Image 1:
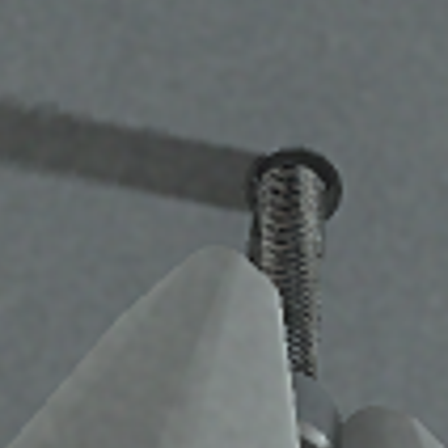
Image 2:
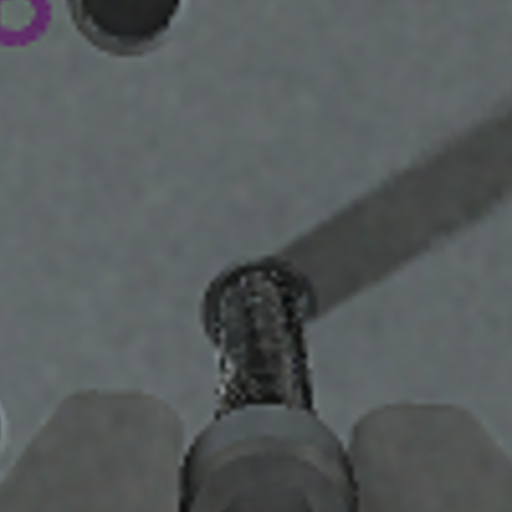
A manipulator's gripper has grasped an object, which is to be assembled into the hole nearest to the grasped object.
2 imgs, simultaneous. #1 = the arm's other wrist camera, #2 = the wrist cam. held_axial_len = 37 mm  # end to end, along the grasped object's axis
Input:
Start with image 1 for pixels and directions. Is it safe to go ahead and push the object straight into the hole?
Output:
Yes. It's lined up and straight, so slide it straight in.

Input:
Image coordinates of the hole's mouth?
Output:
(292, 189)

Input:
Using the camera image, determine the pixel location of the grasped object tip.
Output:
(290, 192)

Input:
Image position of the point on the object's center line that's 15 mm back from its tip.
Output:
(281, 287)

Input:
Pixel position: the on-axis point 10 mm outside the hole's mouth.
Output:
(285, 248)

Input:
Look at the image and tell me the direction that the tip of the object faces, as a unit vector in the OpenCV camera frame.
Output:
[0.10, -0.50, 0.86]

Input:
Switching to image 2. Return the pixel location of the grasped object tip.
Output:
(260, 309)

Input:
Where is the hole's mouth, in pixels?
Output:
(260, 311)

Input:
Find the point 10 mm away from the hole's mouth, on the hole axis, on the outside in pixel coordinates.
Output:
(265, 357)

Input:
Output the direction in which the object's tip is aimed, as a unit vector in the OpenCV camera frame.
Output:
[0.04, -0.28, 0.96]

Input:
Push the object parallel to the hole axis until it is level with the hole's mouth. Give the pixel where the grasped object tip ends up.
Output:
(260, 308)

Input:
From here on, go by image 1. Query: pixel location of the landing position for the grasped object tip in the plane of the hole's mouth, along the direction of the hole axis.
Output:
(290, 191)

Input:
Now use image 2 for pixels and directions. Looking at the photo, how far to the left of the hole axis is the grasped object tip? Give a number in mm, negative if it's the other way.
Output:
0.0
